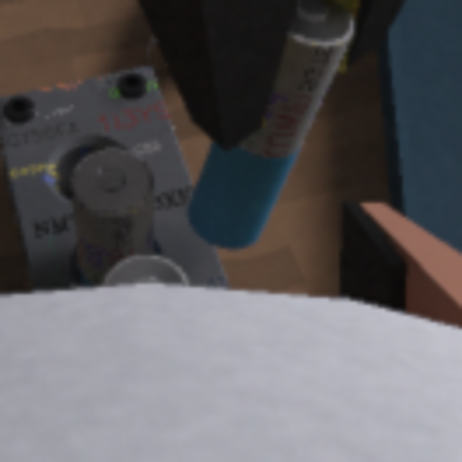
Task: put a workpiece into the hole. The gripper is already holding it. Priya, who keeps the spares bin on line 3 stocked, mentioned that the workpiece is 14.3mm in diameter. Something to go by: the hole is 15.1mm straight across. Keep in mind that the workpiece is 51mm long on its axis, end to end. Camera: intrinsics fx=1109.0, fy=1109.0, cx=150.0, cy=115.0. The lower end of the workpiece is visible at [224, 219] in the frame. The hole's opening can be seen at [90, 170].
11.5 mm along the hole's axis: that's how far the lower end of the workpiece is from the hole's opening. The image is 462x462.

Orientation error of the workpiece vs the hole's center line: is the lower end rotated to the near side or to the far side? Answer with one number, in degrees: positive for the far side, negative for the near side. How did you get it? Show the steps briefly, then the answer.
Lower end at [224, 219]
50 mm back along its center line: [309, 12]
If it were straight, that would be at [239, 36]
The difference has a component of 30.3 px to the far side
At about 4.94 px/mm, that's 30.3 / 4.94 = 6.1 mm
Its tail end leans asin(6.1 / 50) = 7° that way, so its lower end points to the near side
So: -7
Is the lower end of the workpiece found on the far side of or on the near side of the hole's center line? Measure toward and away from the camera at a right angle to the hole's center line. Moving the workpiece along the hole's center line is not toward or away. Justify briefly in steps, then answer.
Lower end at [224, 219], hole at [90, 170]
Gap along the axis ≈ 11.5 mm
Pushed straight in, it lands at [221, 252]
Its miss has a component of 83.5 px to the near side
Scale that way ≈ 4.27 px/mm
Offset = 83.5 / 4.27 = 19.6 mm
So: near side
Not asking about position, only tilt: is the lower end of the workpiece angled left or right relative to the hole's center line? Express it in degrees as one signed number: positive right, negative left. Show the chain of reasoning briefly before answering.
Lower end at [224, 219]
50 mm back along its center line: [309, 12]
If it were straight, that would be at [239, 36]
The difference has a component of 74.1 px right
At about 6.67 px/mm, that's 74.1 / 6.67 = 11.1 mm
Its tail end leans asin(11.1 / 50) = 13° that way, so its lower end points left
So: -13
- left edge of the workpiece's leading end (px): [186, 214]
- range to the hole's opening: 22.5 cm
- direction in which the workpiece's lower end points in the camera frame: [-0.21, 0.70, 0.69]
